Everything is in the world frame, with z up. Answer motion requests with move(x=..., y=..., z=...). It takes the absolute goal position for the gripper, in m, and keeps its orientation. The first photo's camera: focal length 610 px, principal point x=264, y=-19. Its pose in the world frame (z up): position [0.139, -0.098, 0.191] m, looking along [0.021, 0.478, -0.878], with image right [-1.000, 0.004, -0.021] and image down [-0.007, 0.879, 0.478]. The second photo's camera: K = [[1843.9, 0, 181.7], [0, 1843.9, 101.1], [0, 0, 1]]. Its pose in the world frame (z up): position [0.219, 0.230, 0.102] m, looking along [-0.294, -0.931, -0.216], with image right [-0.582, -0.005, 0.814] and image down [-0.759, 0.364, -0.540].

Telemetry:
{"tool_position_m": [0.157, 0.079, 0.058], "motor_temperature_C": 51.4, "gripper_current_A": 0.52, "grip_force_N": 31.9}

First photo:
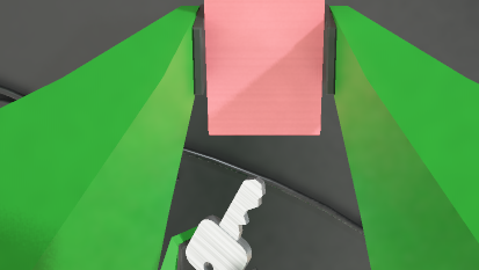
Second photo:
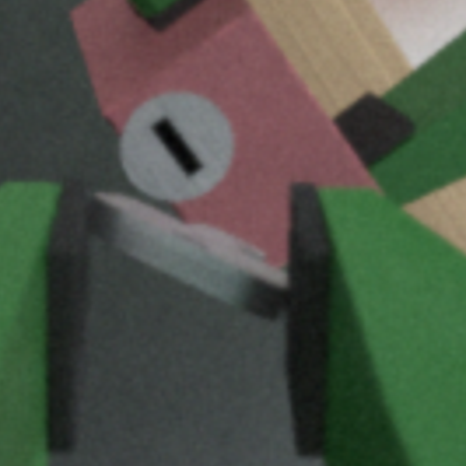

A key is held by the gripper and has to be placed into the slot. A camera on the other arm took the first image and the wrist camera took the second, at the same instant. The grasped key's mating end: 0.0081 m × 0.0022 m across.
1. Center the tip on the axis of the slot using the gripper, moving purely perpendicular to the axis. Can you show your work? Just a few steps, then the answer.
Now at [0.157, 0.079, 0.058]
Move by [0.005, 0.000, 0.000]
x: 0.157 + 0.005 = 0.162
y: 0.079 + 0.000 = 0.079
z: 0.058 + 0.000 = 0.058
Final answer: move(x=0.162, y=0.079, z=0.058)
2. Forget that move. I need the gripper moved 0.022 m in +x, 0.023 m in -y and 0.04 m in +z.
move(x=0.179, y=0.056, z=0.098)
